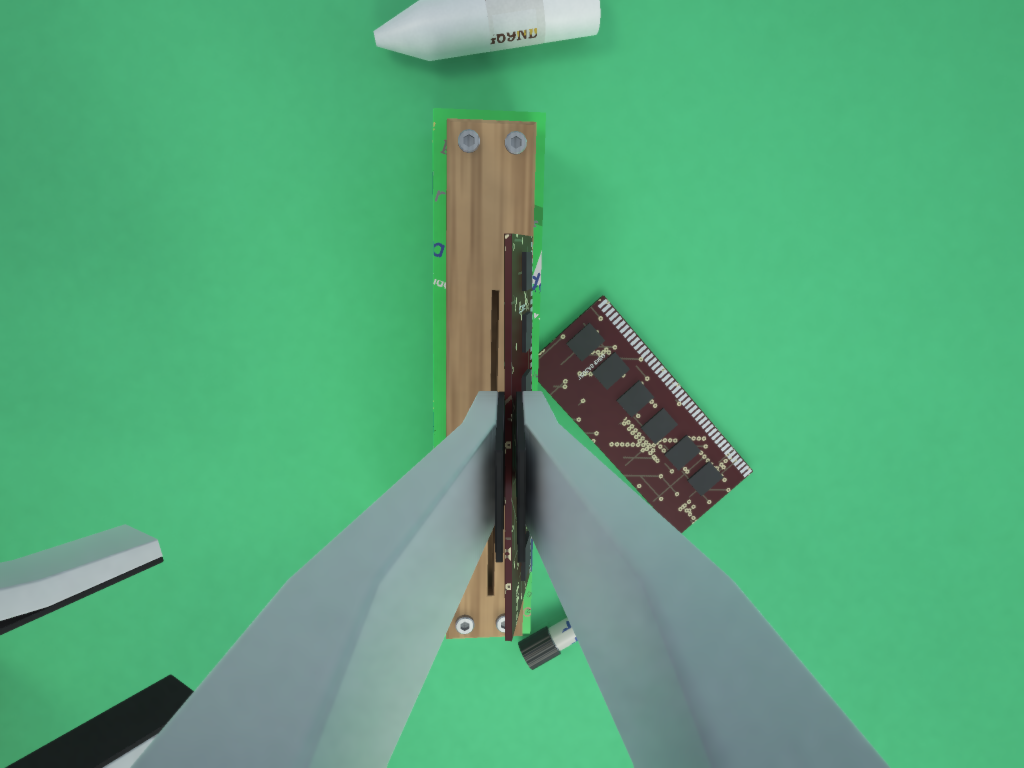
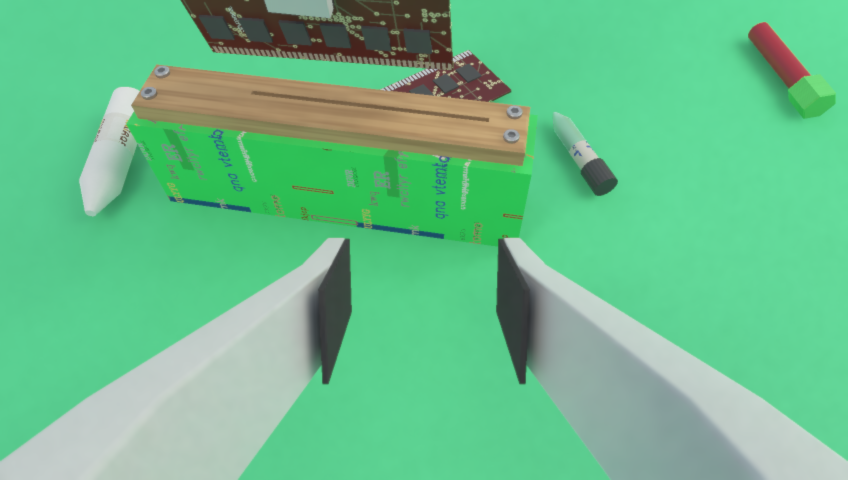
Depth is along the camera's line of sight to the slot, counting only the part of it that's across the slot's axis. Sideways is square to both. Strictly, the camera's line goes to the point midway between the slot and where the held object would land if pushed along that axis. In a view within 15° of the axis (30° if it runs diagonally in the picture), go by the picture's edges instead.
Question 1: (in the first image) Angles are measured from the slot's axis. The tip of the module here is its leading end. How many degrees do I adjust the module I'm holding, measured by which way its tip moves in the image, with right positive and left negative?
-13°

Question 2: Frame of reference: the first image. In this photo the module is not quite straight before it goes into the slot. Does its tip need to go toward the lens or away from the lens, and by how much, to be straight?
Toward the lens, 7°

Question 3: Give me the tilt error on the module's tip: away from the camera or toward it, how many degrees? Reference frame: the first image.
Away from the camera, 7°

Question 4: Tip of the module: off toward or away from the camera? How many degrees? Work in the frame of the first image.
Away, 7°

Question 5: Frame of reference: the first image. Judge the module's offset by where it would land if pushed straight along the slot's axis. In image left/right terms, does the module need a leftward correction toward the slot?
Yes

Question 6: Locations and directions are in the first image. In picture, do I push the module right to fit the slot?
No

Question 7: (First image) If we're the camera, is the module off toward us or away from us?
toward us

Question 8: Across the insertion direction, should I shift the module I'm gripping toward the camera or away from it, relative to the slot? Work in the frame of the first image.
I should shift it away from the camera.
